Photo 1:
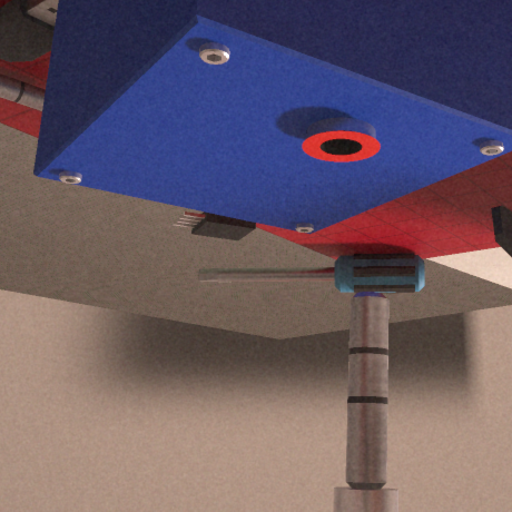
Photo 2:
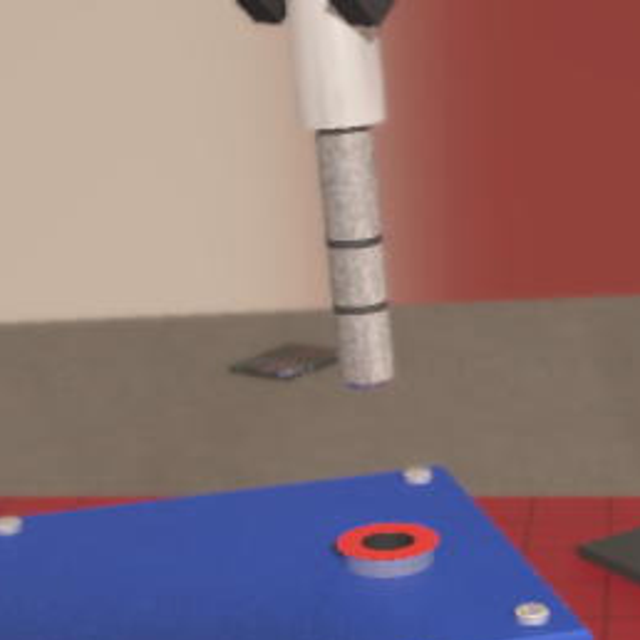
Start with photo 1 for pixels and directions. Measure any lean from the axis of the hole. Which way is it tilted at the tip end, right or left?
right
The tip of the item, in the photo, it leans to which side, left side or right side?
right
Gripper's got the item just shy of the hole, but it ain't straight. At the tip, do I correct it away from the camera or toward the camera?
Away
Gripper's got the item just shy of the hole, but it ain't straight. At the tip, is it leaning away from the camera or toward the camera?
Toward
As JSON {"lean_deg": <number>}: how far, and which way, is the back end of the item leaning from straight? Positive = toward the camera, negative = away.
{"lean_deg": -2}
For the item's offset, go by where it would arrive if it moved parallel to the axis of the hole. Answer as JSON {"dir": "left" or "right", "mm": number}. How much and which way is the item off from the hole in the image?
{"dir": "right", "mm": 4.6}
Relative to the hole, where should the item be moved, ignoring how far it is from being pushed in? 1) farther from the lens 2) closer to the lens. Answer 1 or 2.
2
